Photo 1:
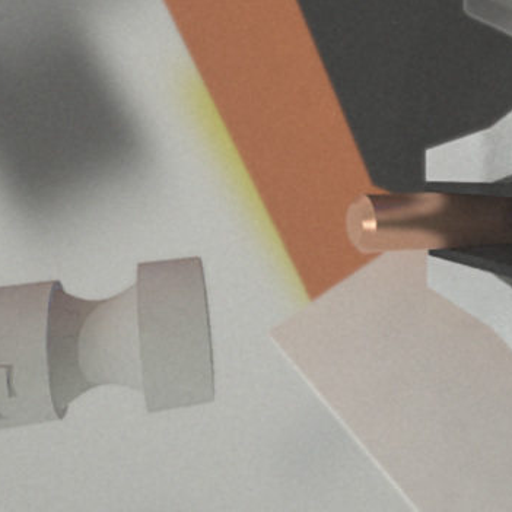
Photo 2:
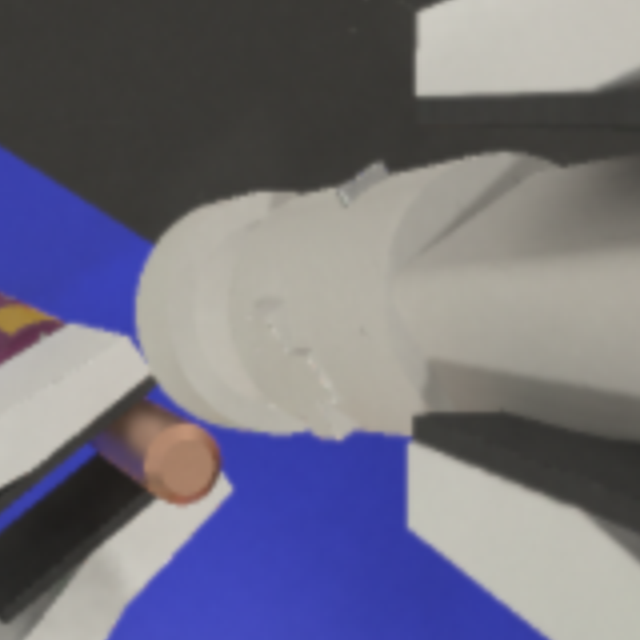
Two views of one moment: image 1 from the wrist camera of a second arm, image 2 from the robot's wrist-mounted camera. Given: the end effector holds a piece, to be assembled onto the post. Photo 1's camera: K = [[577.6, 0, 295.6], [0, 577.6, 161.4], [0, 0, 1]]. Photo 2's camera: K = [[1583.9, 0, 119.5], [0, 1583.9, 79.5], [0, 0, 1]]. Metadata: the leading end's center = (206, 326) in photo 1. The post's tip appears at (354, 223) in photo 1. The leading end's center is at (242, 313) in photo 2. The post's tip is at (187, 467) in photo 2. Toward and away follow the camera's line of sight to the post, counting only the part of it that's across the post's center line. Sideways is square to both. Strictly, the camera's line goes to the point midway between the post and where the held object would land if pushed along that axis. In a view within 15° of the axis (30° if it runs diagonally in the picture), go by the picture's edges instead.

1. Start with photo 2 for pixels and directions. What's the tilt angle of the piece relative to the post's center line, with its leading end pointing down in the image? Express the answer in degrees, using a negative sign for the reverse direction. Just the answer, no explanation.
7.3

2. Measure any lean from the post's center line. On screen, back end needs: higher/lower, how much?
Lower, 7.3°

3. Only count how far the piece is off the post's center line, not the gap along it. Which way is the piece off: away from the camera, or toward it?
toward

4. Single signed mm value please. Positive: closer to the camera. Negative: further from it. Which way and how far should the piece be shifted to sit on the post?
-8

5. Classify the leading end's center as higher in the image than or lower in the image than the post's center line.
higher

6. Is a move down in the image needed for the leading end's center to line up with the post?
yes

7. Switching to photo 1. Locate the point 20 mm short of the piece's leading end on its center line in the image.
(49, 349)

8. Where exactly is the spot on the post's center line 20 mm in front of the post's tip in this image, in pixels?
(202, 229)

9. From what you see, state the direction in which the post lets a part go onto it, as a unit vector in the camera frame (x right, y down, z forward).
[0.95, 0.00, 0.32]

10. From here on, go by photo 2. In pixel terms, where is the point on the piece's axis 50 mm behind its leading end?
(580, 293)

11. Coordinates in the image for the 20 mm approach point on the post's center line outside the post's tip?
(260, 514)

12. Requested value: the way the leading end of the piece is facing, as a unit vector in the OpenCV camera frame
[-0.30, 0.16, 0.94]

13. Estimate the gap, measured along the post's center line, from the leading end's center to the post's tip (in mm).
18 mm

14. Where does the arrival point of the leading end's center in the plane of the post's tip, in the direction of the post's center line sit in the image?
(178, 293)

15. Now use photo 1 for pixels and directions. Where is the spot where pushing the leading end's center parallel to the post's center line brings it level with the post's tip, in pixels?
(329, 315)
